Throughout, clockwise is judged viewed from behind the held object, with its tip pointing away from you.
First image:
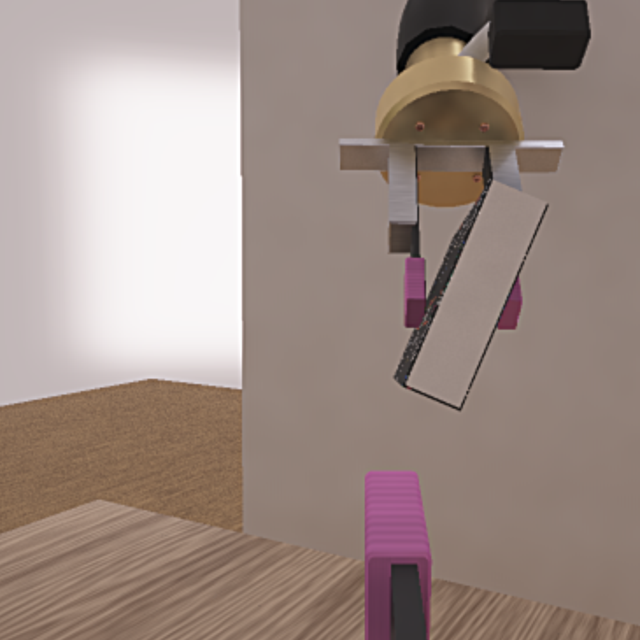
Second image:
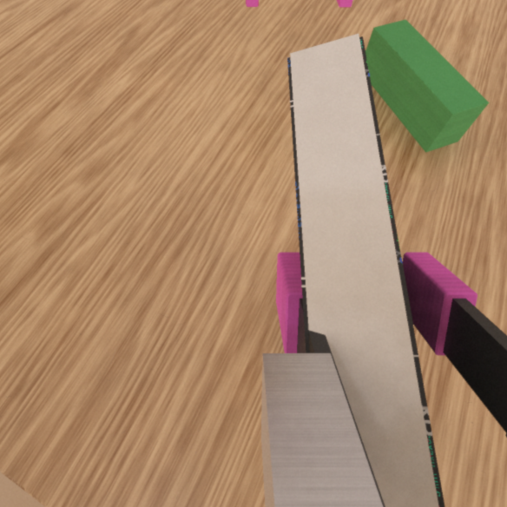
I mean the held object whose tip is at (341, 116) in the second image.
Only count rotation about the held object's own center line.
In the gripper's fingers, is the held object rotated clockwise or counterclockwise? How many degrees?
Counterclockwise, 22°
